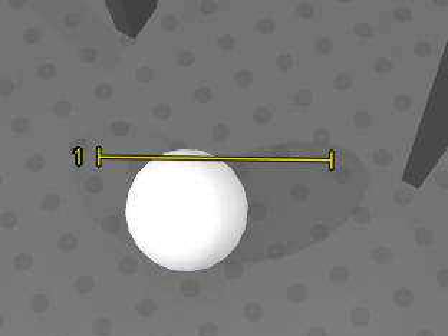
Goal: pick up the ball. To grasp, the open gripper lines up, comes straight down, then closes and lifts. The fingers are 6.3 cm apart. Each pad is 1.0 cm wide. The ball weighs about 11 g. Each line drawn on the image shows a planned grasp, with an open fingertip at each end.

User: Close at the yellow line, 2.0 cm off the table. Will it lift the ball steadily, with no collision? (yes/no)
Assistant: no
